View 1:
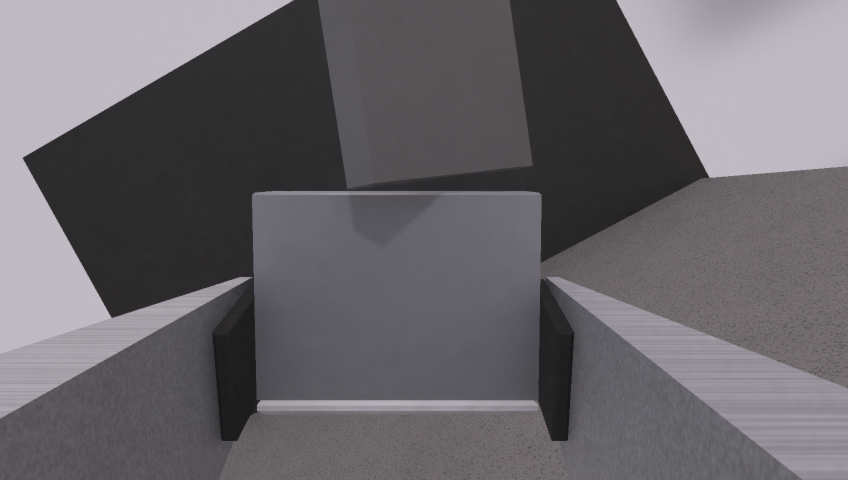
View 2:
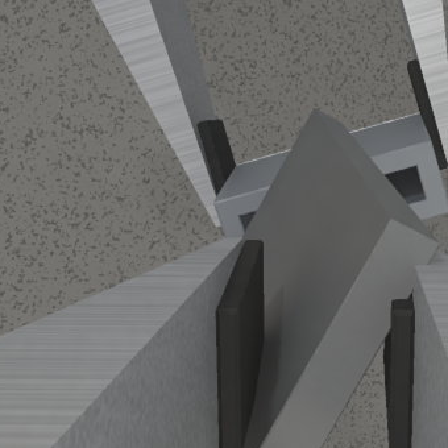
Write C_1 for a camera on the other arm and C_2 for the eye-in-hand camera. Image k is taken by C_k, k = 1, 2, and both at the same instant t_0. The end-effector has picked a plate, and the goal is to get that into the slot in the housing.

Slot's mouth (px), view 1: (398,191)
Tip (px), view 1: (449,177)
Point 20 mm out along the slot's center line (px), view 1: (398,72)
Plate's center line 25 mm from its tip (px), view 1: (426,21)
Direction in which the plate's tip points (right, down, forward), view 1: [0.15, 0.99, 0.05]
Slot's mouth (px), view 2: (332,208)
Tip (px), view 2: (283,194)
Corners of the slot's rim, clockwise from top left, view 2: (239,216), (416,165), (426,199), (250,249)
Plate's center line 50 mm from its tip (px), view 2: (307,277)
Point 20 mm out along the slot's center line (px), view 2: (329,237)
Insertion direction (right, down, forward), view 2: [-0.02, -0.21, 0.98]
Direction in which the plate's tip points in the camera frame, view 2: [-0.17, -0.20, 0.97]
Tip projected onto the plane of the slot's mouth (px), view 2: (284,191)
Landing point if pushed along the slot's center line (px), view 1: (448,192)
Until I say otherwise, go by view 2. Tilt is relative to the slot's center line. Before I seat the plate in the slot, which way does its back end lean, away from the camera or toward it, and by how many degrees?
Toward the camera, by 2 degrees.
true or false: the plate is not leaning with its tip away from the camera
false
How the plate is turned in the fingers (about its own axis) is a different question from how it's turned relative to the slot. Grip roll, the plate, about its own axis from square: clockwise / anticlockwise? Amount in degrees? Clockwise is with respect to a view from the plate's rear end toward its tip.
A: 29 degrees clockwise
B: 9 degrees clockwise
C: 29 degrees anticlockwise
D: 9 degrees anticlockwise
A
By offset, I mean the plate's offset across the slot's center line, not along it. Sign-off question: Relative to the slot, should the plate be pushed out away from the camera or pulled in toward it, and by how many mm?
Out away from the camera, 1.3 mm
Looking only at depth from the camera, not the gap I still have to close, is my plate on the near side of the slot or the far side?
It's on the near side.
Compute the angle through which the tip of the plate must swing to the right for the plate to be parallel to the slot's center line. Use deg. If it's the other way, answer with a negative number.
8
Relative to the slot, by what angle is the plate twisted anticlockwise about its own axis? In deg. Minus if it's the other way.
44
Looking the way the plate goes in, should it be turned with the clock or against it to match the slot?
With it
